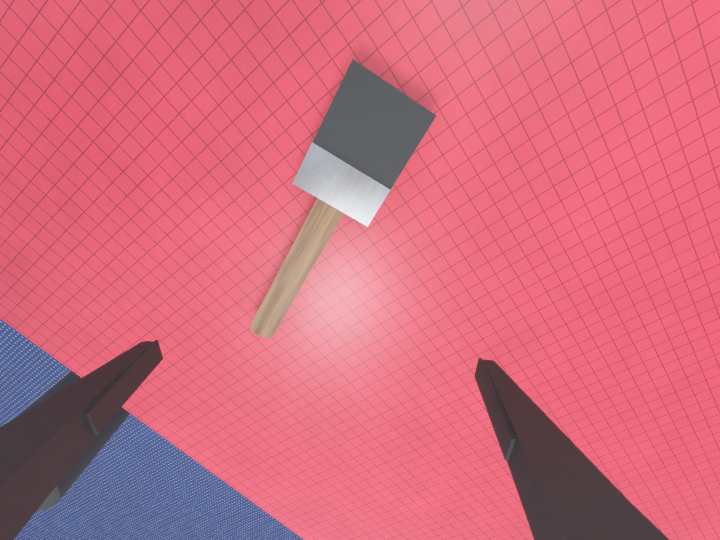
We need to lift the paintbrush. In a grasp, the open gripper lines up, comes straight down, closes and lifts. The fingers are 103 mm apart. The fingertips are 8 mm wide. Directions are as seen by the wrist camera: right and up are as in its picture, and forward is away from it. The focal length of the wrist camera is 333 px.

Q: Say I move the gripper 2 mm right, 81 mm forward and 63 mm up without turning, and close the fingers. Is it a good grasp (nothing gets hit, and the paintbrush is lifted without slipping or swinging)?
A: No.

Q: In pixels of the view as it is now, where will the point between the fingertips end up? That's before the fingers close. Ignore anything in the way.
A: [339, 209]
